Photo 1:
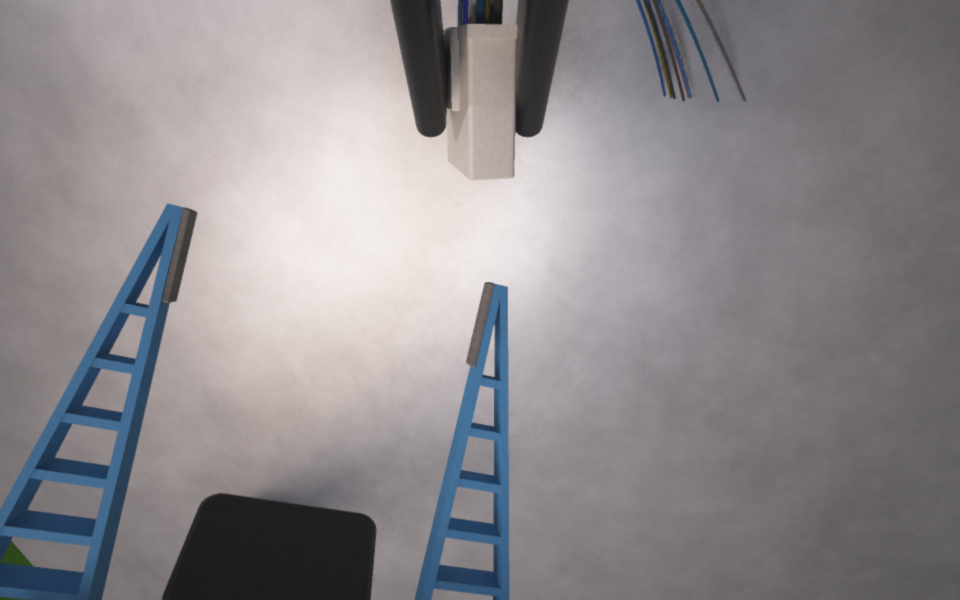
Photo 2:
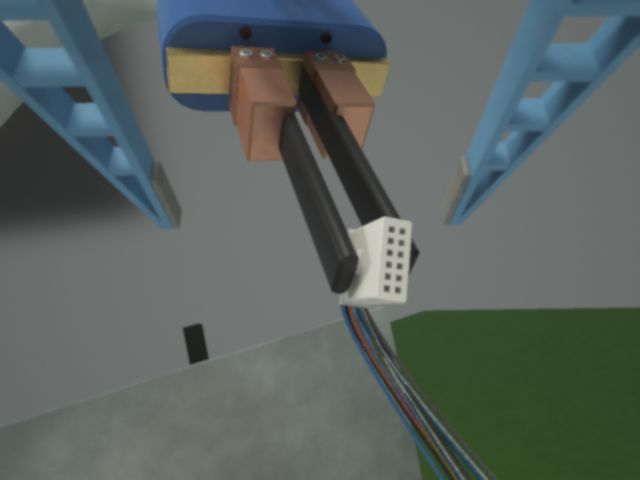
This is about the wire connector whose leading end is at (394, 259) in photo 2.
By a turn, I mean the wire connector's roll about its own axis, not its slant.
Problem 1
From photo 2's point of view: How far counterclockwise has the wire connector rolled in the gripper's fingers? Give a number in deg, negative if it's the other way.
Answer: -14

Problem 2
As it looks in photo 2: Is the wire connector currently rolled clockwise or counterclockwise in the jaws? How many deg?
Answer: 14° clockwise
